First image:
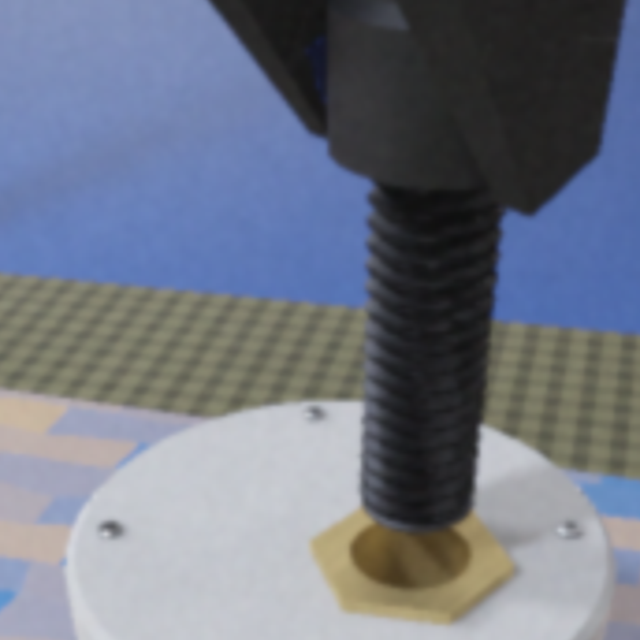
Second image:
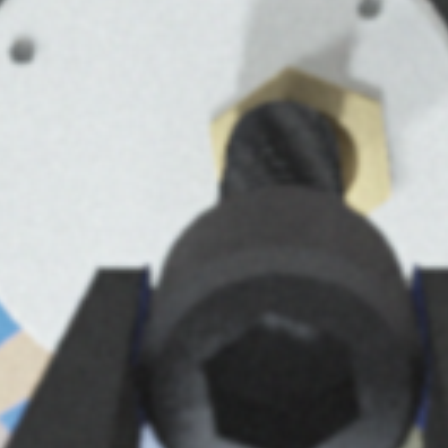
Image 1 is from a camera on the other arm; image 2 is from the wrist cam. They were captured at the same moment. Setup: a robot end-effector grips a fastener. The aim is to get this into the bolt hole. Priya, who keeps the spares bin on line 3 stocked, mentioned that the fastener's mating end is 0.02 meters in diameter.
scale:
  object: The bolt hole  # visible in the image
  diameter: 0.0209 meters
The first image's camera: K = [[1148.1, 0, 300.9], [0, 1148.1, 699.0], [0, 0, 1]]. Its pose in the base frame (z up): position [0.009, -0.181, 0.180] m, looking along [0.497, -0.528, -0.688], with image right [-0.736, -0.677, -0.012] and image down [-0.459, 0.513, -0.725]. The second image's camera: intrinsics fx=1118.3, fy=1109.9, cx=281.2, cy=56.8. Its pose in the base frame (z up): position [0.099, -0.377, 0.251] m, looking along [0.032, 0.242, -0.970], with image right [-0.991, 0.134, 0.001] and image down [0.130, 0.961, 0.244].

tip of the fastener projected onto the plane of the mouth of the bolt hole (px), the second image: (281, 140)
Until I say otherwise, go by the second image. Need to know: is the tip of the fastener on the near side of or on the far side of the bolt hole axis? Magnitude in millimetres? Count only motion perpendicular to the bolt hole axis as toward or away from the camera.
4.4 mm to the near side
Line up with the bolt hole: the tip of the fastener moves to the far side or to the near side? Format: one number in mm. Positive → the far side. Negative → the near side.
4.4
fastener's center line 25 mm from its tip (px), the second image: (281, 205)
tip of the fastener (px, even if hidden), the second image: (281, 151)
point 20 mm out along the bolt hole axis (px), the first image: (417, 449)
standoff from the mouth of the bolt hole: 6.3 mm
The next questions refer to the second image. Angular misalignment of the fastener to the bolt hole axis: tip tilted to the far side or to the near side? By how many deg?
0°
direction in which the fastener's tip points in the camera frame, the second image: [0.00, -0.24, 0.97]
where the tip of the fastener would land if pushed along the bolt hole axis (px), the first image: (414, 533)
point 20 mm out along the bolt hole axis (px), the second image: (303, 204)
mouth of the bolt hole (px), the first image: (410, 551)
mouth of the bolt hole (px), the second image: (300, 162)
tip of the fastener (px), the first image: (416, 503)
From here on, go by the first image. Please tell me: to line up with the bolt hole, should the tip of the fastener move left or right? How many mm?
0.5 mm left
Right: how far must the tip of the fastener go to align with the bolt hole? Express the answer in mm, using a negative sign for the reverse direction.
-0.5
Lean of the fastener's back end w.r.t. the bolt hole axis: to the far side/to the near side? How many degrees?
0°
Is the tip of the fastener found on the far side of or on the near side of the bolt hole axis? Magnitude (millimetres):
5.5 mm to the far side
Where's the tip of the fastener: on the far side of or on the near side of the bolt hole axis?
far side
